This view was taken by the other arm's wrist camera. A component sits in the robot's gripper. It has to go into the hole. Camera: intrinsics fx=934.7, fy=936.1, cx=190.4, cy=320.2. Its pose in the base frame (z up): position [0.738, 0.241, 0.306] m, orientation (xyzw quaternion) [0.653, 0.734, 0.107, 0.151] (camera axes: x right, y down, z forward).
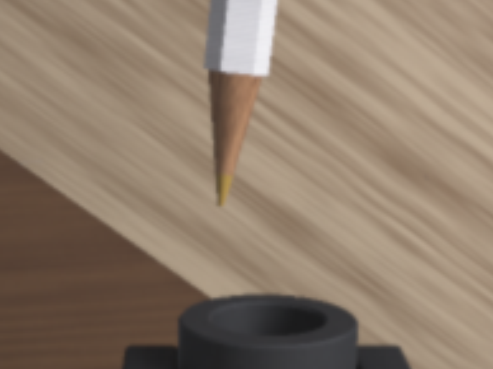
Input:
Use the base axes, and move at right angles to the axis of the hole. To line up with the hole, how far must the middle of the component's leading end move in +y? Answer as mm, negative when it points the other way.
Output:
7.3
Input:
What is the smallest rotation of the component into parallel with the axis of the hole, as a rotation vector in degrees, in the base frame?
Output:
[0, 0, 6]
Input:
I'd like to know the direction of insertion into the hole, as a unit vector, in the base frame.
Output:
[0.99, 0.11, 0.06]
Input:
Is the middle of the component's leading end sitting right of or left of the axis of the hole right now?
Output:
Left
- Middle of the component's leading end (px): [220, 205]
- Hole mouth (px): [267, 317]
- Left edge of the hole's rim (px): [211, 316]
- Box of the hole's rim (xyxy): [212, 301, 324, 334]
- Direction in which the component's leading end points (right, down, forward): [-0.10, 0.95, 0.30]
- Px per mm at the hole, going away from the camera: 1.9
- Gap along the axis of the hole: 16.8 mm
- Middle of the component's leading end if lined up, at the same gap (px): [270, 207]
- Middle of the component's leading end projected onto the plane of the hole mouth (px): [219, 314]
